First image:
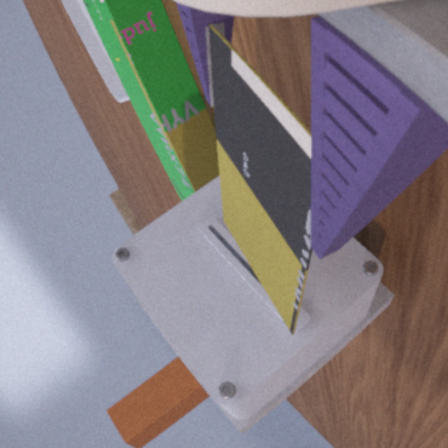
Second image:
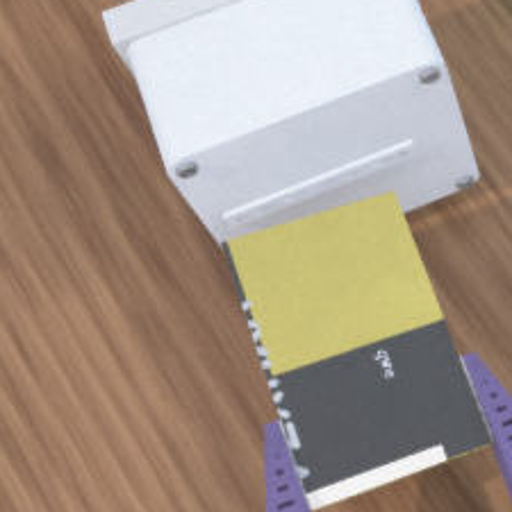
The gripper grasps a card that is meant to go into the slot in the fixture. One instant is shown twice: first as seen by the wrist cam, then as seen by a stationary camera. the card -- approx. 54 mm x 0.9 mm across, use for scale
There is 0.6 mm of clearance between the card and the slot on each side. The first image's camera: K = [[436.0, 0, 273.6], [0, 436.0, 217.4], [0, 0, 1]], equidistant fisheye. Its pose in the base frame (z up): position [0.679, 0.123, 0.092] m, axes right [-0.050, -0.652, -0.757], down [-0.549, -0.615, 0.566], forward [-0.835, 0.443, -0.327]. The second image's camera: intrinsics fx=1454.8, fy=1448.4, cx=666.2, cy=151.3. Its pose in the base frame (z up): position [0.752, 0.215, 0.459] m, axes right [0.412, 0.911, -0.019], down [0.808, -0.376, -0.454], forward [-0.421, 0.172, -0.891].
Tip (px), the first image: (256, 274)
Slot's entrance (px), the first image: (250, 269)
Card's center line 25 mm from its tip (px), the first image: (256, 235)
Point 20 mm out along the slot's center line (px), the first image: (244, 244)
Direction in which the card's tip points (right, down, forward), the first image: [-0.04, 0.59, 0.80]
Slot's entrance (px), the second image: (322, 186)
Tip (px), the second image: (309, 216)
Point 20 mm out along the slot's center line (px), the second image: (343, 239)
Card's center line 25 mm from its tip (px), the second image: (335, 288)
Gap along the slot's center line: 8.9 mm
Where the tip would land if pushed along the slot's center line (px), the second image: (300, 192)
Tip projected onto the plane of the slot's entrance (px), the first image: (258, 284)
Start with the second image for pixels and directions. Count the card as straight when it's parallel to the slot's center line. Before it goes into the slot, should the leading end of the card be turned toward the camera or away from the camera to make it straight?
away
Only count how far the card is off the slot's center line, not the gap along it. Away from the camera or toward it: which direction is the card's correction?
Away from the camera.
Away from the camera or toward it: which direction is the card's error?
Toward the camera.
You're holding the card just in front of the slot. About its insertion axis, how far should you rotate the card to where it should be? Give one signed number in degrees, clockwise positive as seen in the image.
-11.7°
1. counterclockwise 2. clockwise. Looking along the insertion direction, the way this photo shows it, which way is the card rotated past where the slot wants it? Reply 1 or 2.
2
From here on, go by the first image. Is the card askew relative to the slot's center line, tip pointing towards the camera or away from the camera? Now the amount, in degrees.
2.0 degrees towards
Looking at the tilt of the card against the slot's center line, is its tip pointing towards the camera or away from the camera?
Towards
